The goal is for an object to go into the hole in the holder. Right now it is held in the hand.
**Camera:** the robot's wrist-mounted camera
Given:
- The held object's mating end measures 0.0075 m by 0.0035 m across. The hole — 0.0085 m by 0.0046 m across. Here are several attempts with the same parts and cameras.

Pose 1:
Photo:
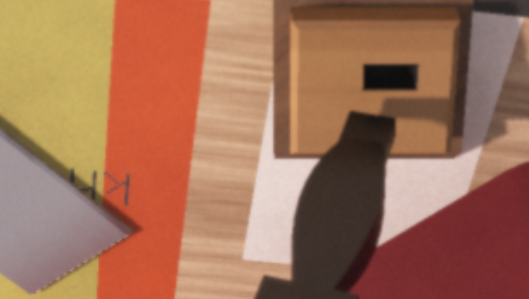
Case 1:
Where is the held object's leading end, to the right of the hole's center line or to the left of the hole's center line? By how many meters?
left, 0.004 m
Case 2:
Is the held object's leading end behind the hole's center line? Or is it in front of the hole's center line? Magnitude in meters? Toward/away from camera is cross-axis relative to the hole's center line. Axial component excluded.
behind, 0.005 m
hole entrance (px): (390, 77)

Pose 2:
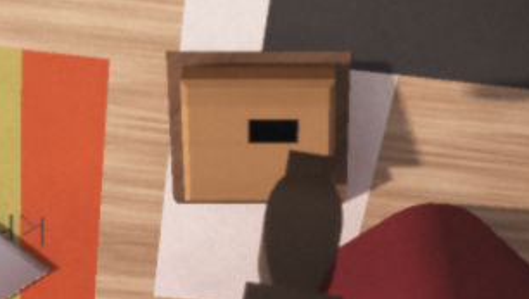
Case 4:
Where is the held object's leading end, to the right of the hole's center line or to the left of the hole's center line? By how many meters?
right, 0.006 m
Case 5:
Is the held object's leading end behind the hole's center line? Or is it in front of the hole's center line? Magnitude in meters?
in front, 0.001 m
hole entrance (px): (273, 131)

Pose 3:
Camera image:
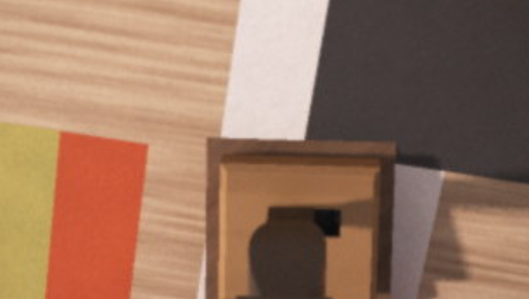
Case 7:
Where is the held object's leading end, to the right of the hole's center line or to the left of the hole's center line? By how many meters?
left, 0.004 m
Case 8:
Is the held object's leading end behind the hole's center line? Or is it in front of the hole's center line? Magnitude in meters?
in front, 0.001 m
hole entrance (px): (314, 222)

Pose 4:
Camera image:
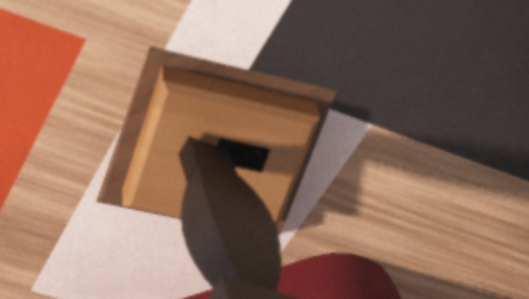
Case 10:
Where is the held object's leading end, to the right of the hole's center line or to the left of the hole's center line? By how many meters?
left, 0.006 m
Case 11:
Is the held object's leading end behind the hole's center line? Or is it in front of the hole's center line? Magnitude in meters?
in front, 0.003 m
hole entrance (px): (241, 155)

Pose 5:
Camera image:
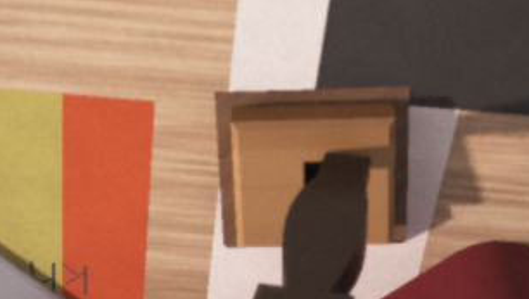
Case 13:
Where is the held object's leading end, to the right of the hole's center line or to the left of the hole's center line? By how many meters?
right, 0.003 m
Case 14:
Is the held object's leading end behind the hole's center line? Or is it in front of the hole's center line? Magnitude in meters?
in front, 0.002 m
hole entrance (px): (330, 173)

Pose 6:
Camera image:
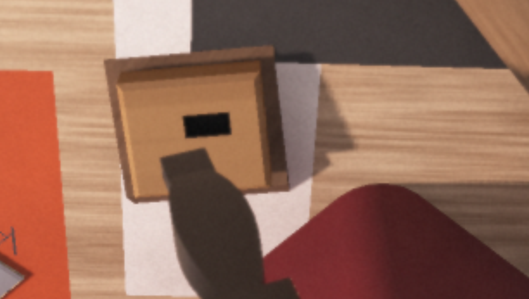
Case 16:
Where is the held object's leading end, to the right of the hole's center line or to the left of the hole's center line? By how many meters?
left, 0.003 m
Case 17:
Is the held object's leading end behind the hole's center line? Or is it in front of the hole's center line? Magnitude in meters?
in front, 0.007 m
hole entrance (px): (207, 125)

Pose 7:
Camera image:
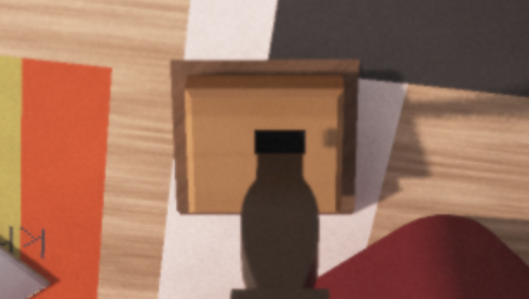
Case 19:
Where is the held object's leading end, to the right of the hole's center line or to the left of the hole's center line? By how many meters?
0.000 m
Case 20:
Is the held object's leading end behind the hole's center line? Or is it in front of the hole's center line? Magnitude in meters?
0.000 m
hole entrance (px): (279, 142)

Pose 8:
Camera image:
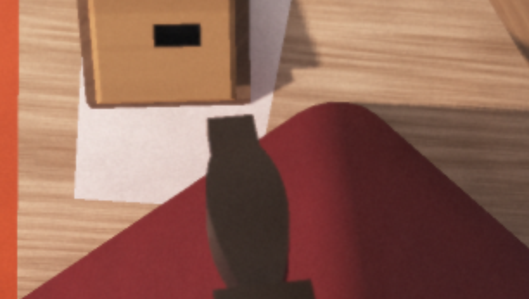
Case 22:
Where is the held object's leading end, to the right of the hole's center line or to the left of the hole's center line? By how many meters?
right, 0.009 m
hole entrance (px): (177, 35)
